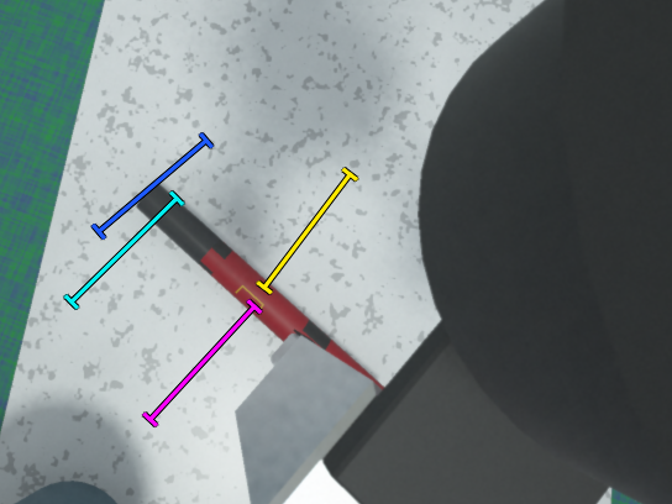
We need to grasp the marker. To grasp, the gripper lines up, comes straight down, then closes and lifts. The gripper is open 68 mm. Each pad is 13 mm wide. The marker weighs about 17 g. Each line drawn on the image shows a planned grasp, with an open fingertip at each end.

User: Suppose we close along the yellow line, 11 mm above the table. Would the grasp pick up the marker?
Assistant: No
